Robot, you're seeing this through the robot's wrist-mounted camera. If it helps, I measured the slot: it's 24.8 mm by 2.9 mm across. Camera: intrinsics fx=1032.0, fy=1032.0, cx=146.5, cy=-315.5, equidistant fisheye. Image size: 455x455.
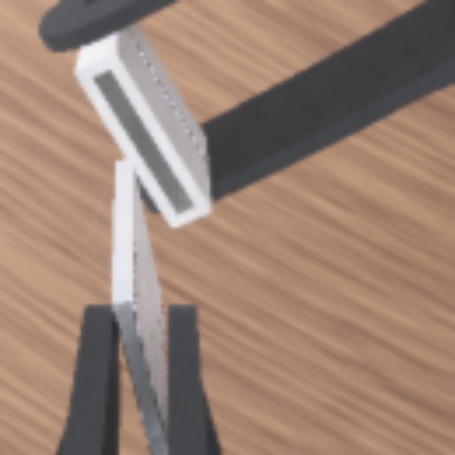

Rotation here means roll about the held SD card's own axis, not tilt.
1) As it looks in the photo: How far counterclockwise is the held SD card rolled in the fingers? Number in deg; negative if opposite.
9

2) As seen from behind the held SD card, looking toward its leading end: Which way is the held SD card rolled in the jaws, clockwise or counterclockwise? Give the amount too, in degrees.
Counterclockwise, 9 degrees
